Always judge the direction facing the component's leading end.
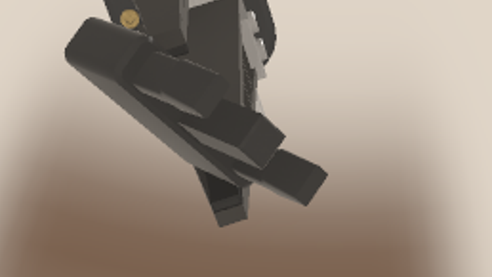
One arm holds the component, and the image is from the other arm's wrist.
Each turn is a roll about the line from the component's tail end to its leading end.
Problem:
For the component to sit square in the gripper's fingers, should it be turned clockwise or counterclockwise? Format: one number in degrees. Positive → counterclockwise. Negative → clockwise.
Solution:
-27
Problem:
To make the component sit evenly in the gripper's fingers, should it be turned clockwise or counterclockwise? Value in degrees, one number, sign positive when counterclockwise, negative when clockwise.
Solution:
-27
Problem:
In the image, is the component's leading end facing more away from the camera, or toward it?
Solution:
Toward
